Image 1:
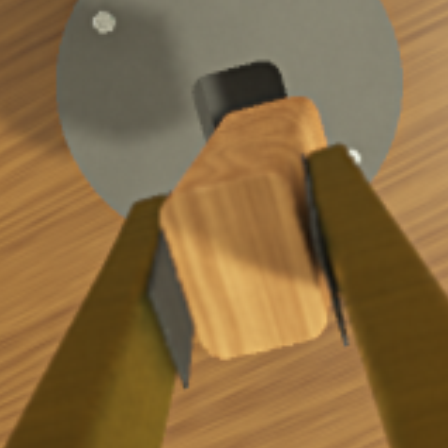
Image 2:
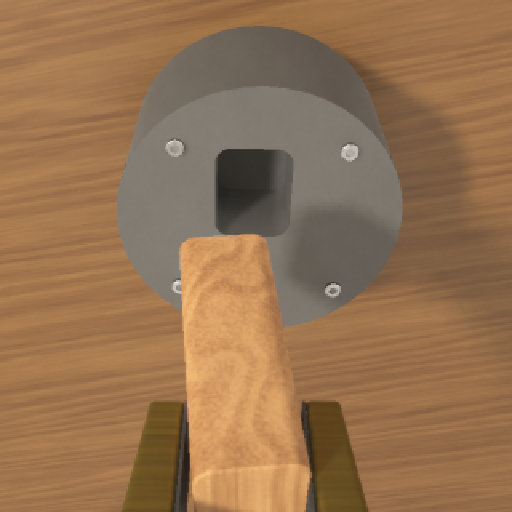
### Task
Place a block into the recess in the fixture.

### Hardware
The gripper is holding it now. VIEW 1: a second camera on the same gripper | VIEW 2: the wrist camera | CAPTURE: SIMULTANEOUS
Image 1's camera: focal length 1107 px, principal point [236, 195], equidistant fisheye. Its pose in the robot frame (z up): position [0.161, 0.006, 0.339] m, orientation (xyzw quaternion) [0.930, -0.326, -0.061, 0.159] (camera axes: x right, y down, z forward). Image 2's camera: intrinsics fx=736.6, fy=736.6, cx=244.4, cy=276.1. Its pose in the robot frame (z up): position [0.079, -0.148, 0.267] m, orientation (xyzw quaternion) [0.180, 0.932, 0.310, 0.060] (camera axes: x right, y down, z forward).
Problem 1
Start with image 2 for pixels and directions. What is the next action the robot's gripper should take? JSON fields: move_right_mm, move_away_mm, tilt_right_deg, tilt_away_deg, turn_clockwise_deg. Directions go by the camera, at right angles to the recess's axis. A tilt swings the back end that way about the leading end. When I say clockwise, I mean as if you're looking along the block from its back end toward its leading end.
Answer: {"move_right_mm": 7.2, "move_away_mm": -0.2, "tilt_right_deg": -6, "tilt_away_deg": -6, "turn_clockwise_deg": 2}

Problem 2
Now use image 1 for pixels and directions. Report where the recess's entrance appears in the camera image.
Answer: [247, 124]

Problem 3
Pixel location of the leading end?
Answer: [282, 167]

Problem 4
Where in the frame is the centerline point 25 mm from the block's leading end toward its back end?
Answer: [269, 202]

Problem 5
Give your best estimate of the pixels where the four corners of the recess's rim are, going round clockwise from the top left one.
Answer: [187, 79], [276, 56], [306, 168], [220, 190]

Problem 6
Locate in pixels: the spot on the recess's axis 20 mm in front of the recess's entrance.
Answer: [247, 149]

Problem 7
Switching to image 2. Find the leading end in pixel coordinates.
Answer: [224, 278]

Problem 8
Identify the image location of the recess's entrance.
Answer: [253, 194]

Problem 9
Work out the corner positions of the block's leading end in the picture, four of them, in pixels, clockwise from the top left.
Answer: [180, 238], [265, 233], [263, 314], [186, 319]

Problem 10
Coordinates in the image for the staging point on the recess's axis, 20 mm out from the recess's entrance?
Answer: [253, 233]

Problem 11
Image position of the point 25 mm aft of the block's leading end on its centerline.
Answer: [233, 357]

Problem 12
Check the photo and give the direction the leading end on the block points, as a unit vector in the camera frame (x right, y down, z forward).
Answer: [-0.10, -0.67, 0.73]

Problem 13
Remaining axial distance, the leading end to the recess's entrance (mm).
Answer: 39.0 mm

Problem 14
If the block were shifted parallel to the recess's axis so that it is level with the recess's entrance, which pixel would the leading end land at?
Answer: [227, 194]

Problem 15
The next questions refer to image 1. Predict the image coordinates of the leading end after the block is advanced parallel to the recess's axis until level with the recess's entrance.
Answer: [277, 115]

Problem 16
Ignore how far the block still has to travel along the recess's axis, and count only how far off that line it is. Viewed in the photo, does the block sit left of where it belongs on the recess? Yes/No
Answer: No

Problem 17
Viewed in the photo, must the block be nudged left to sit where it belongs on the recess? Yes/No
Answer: Yes
